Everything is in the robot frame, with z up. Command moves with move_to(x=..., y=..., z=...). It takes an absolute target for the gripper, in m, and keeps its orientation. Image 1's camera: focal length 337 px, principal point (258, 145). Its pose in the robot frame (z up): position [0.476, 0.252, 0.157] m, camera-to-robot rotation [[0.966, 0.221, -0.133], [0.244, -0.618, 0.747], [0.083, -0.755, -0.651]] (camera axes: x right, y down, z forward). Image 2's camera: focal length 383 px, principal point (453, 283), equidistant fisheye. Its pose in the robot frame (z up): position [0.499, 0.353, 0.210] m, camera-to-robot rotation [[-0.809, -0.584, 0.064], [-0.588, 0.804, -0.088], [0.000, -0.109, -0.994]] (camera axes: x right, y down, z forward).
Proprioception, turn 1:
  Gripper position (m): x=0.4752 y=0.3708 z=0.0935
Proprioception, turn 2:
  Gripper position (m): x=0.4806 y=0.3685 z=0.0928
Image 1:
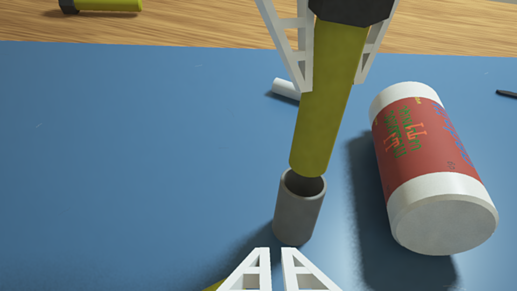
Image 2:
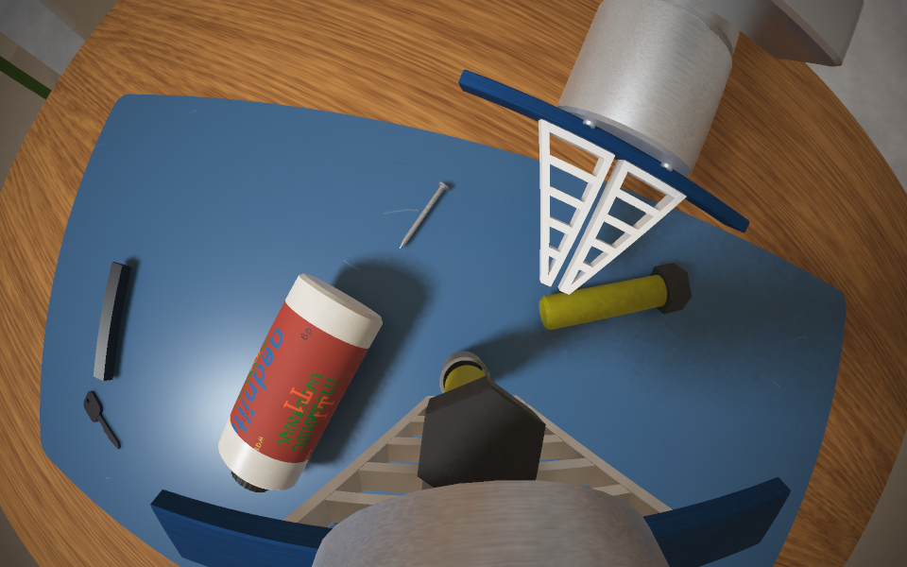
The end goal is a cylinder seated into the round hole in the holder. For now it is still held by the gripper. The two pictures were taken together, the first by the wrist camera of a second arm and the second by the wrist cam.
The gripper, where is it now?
x=0.4806 y=0.3685 z=0.0928
